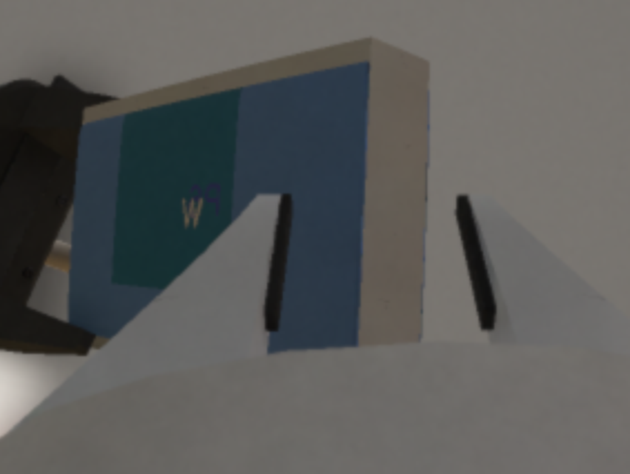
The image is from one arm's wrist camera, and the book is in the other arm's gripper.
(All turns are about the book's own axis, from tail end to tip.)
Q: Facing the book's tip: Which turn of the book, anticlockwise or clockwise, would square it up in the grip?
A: Clockwise
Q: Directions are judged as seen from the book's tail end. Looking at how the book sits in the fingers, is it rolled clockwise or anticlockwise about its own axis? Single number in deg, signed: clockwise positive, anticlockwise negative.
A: +22
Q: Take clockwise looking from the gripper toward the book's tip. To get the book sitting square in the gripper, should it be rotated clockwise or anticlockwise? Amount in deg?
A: Anticlockwise, 22°
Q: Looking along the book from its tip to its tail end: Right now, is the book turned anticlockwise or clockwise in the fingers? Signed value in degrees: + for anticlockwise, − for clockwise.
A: +22
